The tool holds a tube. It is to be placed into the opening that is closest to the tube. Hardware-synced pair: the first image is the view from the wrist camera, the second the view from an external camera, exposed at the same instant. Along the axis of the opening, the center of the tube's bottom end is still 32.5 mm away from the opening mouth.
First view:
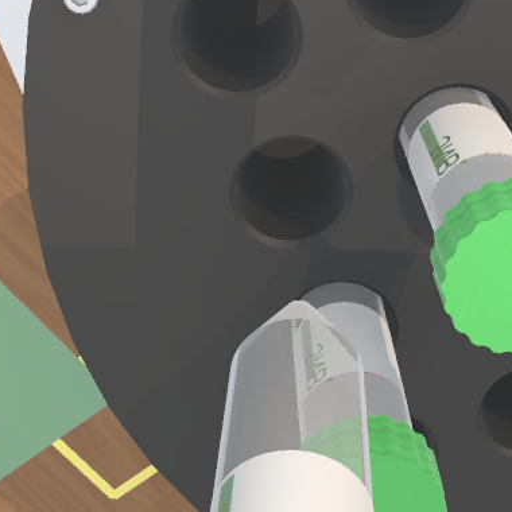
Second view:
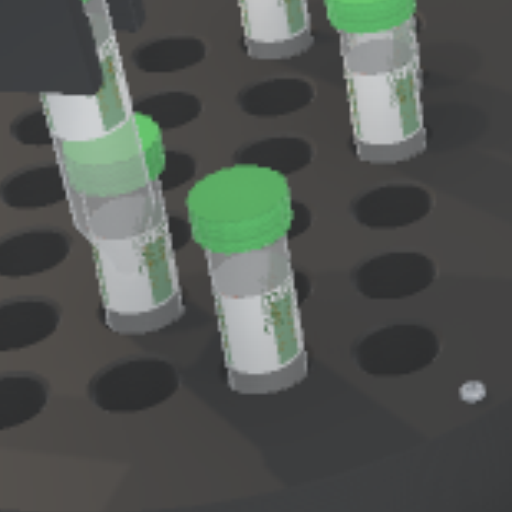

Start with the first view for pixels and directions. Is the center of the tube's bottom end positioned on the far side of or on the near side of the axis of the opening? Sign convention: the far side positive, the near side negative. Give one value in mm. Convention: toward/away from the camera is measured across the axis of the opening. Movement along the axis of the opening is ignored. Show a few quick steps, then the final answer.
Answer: The first view: leading end at [299, 313], opening at [291, 193]
The second view: leading end at [129, 267], opening at [135, 382]
Let g be the gap along the axis, d the offset away from the first view's camera, and s the offset to the right in the first view
s ≈ -0.7 mm
In the first view it looks 17.6 mm out along the axis: 0.43 g + 0.9 d = 17.6
In the second view it looks 25.0 mm out along the axis: 0.81 g - 0.22 d + 0.54 s = 25.0
Solving: g = 32.4 mm, d = 4.1 mm
Answer: 4.1
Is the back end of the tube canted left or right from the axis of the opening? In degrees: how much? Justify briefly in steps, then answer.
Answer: Leading end at [299, 313]
30 mm back along its center line: [294, 445]
If it were straight, that would be at [312, 447]
The difference has a component of 17.3 px left
At about 8.35 px/mm, that's 17.3 / 8.35 = 2.1 mm
Its back end leans asin(2.1 / 30) = 4° that way, so its leading end points right
Answer: Left, 4 deg
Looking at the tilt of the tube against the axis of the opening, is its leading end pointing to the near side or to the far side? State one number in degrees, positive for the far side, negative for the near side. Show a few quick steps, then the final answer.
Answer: If it were straight, the tube would be seen about 32° from end-on
It's seen about 31° from end-on
Its back end leans 32 - 31 = 1° to the near side, so its leading end points to the far side
Answer: 1
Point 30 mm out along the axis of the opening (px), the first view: [300, 280]
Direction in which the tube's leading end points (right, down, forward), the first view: [0.01, -0.34, 0.94]
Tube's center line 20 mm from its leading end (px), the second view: [111, 197]
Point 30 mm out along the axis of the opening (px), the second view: [114, 275]
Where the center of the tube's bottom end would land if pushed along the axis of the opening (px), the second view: [151, 384]
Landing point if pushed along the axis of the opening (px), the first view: [289, 214]
